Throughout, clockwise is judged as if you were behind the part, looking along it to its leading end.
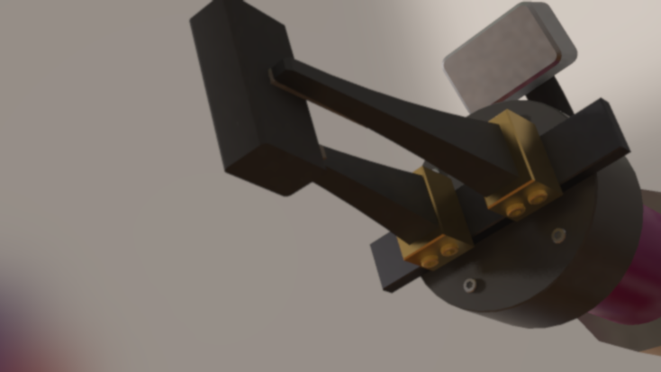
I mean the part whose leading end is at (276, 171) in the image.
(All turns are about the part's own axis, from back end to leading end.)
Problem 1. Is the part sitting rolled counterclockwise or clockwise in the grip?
Counterclockwise
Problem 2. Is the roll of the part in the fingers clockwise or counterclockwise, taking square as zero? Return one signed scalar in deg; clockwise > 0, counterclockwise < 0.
-4
